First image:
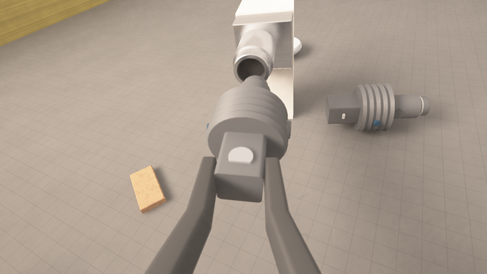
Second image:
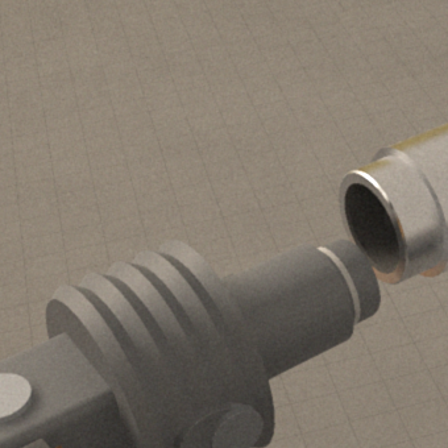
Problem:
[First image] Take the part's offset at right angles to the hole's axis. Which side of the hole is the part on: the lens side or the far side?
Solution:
the far side

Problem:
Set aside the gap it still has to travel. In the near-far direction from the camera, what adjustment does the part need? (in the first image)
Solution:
Move it nearer the camera.

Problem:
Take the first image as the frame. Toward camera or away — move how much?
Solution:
6.5 mm toward the camera.

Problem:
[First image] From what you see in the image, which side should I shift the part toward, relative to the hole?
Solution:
The left
